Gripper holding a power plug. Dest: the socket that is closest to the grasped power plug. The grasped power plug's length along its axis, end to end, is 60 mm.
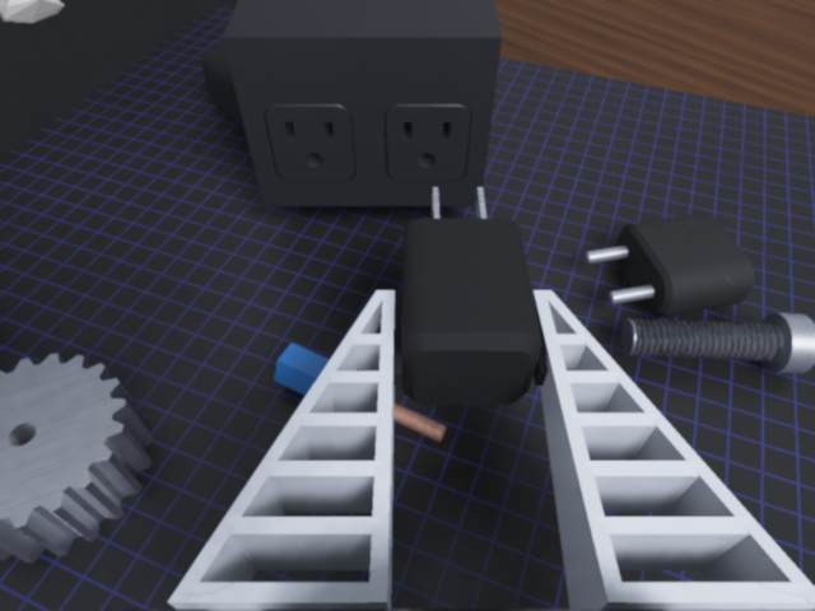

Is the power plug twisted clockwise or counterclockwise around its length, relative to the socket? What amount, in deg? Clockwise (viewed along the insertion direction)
0 deg

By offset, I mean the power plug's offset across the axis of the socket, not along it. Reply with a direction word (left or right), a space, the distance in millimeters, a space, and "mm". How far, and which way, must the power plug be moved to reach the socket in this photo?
left 7.8 mm

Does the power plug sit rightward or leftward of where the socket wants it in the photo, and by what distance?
Rightward, 7.8 mm

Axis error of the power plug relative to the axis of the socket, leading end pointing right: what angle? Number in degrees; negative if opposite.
0
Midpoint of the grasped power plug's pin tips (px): [455, 208]
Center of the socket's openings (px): [427, 145]
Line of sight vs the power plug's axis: 41 deg
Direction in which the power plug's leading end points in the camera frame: [0.00, -0.77, 0.64]
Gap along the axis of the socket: 32.1 mm
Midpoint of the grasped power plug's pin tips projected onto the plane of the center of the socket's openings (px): [450, 144]
